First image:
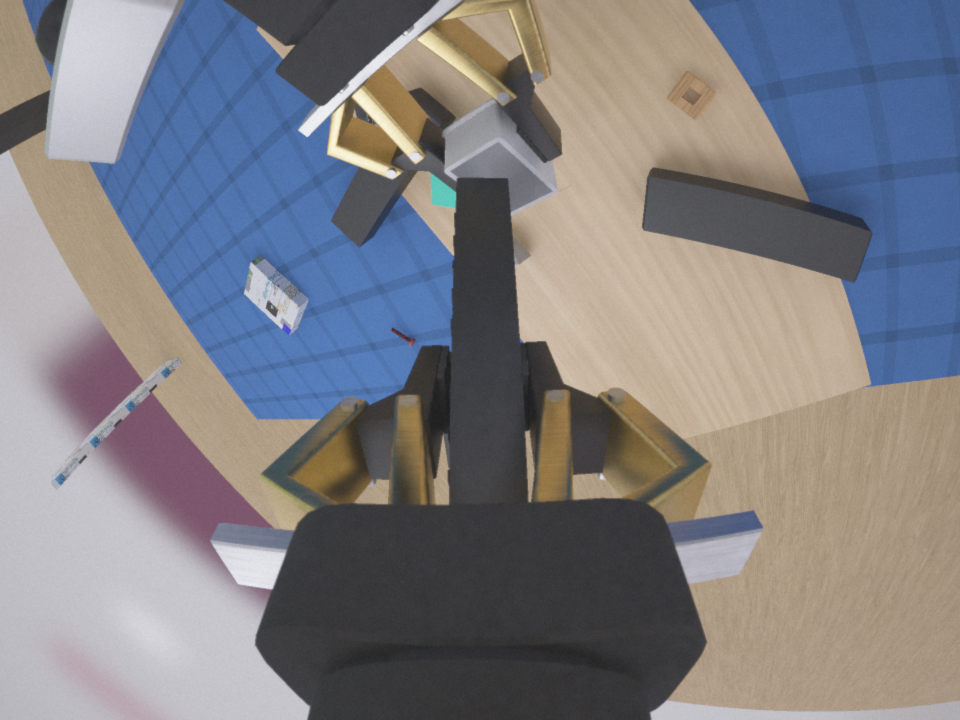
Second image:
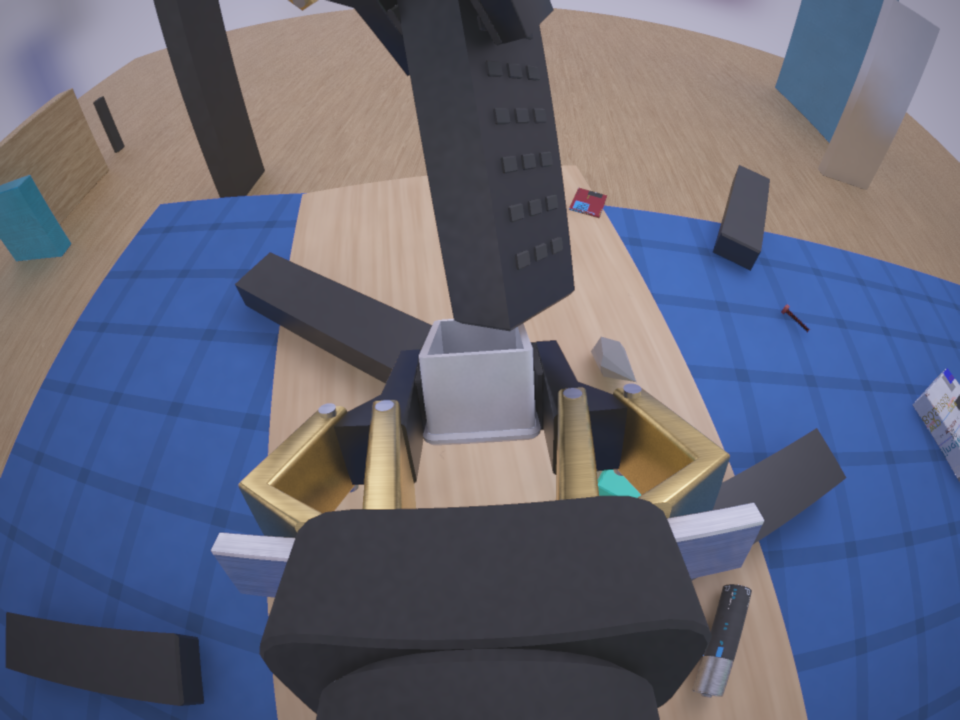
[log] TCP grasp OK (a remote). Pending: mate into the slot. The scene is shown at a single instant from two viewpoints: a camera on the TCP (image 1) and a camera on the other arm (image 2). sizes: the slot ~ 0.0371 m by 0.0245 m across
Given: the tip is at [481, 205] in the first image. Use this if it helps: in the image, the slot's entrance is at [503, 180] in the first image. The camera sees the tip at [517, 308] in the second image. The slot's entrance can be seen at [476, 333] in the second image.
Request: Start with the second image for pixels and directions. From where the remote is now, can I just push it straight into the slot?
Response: No. Swing the remote's rear end 5 degrees right and 7 degrees farther from the camera, pivoting on its tip. Turn it 41 degrees counterclockwise, as seen from its rear end. Shift the remote 12 mm left. Then slide it straight in.

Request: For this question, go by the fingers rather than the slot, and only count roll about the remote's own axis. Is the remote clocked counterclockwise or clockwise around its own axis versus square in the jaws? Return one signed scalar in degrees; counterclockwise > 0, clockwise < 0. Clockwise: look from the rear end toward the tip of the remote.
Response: -4
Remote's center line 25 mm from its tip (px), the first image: [482, 249]
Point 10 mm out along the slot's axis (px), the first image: [504, 199]
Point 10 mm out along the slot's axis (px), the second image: [473, 299]
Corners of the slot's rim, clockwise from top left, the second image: [440, 321], [514, 316], [524, 348], [427, 355]
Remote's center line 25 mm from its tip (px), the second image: [505, 223]
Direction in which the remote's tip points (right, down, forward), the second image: [0.15, 0.90, 0.41]
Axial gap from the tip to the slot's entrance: 6 mm
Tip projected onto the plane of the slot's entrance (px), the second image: [518, 329]
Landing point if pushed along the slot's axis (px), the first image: [481, 194]

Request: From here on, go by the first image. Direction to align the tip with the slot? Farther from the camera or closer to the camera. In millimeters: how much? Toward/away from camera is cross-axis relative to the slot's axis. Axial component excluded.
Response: 8 mm closer
